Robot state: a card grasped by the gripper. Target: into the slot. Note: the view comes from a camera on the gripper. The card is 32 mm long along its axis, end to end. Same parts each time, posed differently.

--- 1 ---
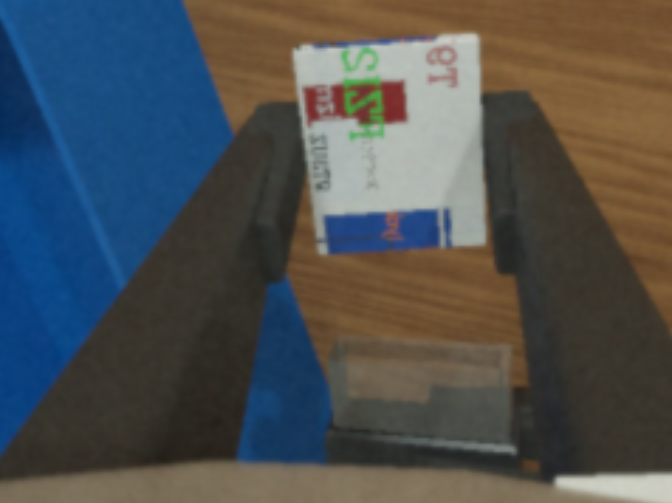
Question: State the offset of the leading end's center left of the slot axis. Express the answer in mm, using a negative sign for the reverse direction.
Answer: +1.5

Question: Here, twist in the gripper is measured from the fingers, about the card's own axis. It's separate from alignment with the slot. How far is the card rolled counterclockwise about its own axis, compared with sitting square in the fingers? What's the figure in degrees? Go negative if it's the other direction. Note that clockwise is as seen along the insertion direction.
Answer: +1.4

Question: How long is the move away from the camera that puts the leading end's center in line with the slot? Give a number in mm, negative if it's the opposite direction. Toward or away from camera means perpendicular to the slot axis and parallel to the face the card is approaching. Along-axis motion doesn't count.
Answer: +6.4

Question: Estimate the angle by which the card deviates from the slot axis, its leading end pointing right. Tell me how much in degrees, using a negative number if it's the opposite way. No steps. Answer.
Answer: +0.5

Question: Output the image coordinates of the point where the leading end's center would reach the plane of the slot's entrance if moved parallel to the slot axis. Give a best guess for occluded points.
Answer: (411, 379)

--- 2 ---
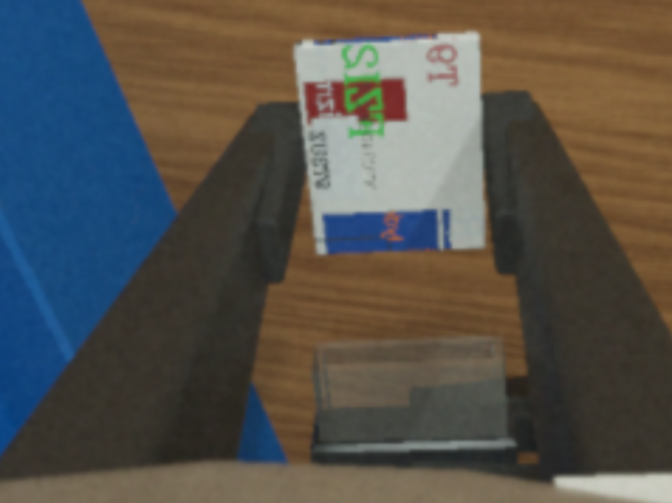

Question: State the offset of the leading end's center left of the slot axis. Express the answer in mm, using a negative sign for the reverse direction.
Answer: 0.0

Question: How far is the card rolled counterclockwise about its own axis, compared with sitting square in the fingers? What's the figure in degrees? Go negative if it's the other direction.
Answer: 0.0

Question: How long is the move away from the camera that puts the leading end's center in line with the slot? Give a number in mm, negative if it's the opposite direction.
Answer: 0.0

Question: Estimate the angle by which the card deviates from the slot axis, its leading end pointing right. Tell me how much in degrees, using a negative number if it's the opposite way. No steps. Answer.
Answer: 0.0

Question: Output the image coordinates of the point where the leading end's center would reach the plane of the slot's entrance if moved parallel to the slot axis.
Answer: (408, 353)

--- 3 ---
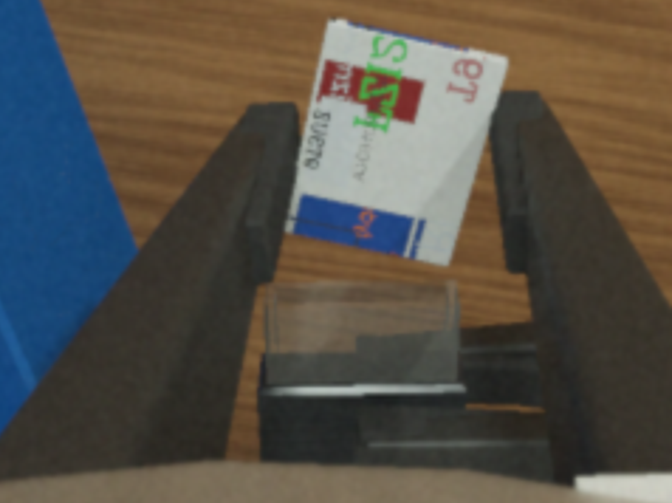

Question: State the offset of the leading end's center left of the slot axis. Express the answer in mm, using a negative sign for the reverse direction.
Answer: -0.6

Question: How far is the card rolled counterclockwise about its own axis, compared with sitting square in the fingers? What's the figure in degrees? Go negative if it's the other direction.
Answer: +0.3

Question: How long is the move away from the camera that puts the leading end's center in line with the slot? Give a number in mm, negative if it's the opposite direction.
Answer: +2.7

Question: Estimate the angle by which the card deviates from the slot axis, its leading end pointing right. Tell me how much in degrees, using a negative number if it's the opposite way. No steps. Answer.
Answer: -12.3

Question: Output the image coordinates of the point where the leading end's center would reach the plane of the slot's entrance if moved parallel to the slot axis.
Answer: (366, 305)

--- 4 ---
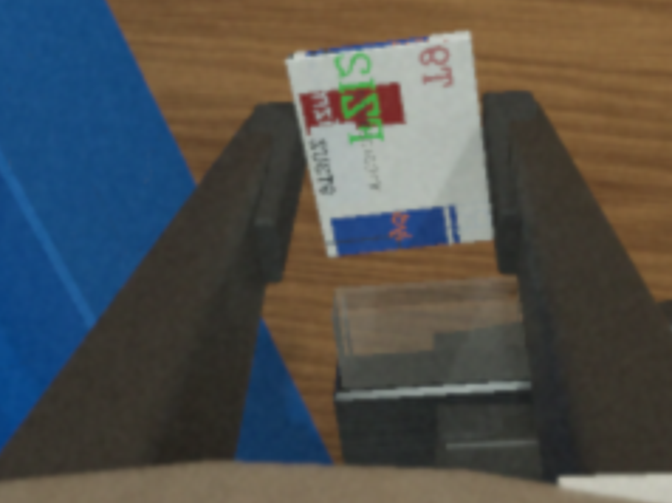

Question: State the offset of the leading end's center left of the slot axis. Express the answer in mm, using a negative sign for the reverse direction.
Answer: +2.0

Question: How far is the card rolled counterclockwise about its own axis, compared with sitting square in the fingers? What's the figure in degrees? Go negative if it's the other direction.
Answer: +0.2

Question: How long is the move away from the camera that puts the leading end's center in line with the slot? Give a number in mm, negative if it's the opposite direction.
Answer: -0.7

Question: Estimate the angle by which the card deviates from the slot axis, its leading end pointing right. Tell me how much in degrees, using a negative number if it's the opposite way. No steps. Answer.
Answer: +2.6

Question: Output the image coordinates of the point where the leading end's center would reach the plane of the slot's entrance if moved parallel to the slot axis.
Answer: (416, 294)

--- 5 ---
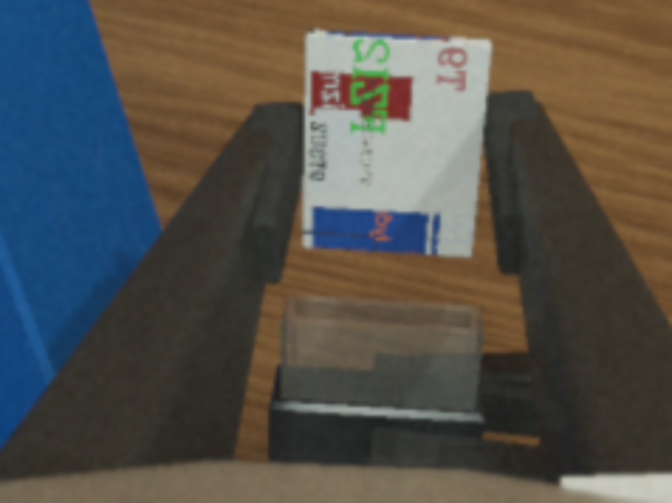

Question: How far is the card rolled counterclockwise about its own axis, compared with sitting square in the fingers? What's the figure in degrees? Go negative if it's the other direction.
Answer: -0.1

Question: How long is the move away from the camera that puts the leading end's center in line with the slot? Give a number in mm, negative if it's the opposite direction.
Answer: -2.2

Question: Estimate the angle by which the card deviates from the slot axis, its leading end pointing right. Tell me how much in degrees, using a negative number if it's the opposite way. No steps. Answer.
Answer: +0.3

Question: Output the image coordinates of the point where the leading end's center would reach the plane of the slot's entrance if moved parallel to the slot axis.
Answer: (383, 305)

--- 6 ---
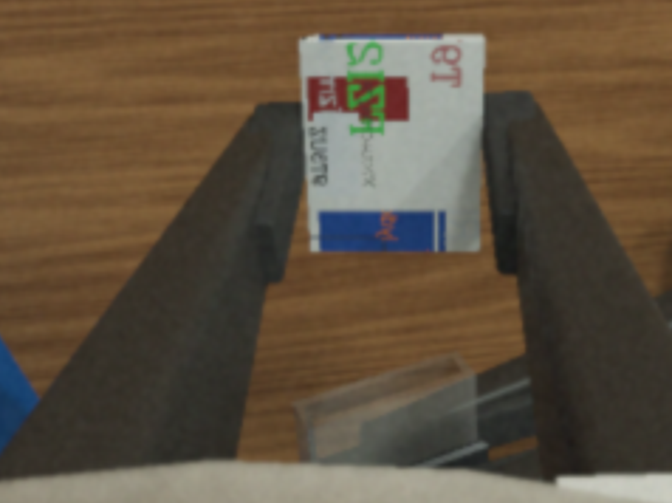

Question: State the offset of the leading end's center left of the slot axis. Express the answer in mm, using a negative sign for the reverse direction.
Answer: -2.7

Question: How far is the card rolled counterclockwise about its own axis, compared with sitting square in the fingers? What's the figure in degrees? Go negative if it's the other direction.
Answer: 0.0

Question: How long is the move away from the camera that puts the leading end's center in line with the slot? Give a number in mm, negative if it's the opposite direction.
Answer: +4.9

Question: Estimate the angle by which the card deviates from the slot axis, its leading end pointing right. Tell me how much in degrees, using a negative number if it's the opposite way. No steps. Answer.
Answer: -1.9

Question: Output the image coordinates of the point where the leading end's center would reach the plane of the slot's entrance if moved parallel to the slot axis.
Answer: (403, 407)

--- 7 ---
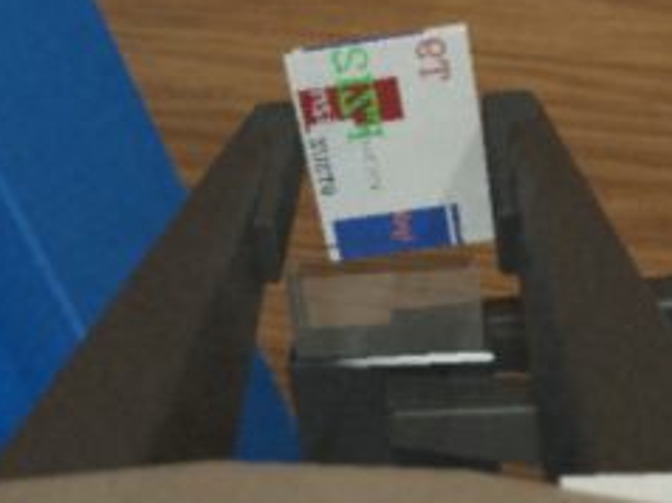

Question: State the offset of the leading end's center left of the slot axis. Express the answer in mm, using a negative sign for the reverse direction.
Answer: -5.0

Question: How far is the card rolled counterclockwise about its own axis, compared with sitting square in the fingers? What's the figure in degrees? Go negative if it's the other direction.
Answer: 0.0

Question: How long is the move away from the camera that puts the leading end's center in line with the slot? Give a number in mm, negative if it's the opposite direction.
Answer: +5.5

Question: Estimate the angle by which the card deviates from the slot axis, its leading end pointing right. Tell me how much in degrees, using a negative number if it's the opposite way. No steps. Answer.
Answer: +4.4

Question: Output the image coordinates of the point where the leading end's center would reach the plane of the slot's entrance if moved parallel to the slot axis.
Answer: (417, 282)

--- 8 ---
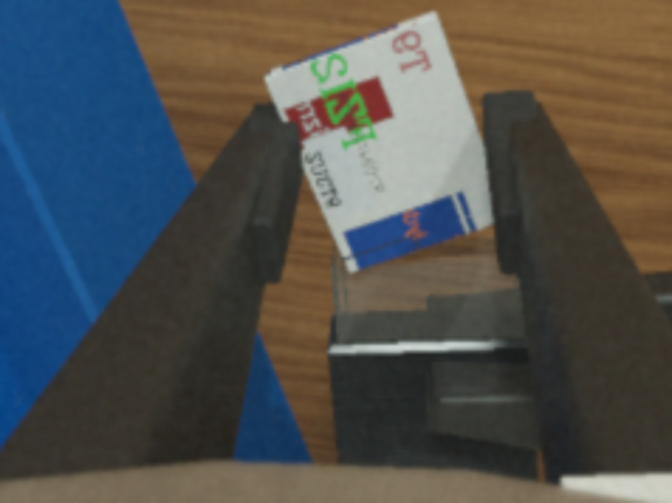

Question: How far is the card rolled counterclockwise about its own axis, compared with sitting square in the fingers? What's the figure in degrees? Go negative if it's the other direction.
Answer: +4.6

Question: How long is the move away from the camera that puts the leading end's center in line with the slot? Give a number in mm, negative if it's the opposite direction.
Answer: +4.4

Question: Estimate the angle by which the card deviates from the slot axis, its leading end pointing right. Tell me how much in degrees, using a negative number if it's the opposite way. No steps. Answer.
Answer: +17.0

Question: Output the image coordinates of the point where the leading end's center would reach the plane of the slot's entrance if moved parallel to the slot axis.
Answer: (429, 266)
